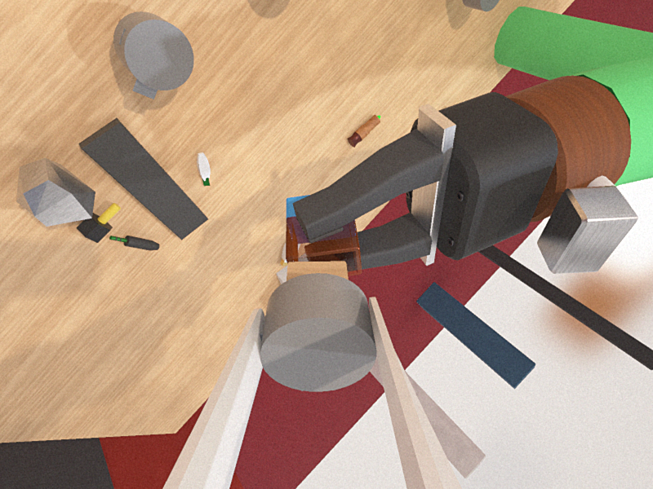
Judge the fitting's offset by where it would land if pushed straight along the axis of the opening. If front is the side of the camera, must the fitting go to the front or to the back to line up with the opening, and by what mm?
To the back, 8.3 mm.
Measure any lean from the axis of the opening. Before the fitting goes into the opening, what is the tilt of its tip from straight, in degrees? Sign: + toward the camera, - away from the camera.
-15.1°
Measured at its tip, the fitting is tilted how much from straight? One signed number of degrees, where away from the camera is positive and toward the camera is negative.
+15.1°
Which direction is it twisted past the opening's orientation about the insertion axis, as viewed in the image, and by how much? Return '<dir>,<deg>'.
clockwise,8.4
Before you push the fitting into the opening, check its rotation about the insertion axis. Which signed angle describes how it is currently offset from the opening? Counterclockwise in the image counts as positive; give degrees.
-8.4°
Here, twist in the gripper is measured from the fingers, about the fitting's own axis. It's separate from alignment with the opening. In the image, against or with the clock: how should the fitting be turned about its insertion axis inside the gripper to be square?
against the clock
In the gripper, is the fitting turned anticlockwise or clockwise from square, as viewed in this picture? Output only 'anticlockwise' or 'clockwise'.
clockwise
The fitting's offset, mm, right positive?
-4.0 mm
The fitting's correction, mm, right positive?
4.0 mm
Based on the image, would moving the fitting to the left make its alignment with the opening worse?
Yes
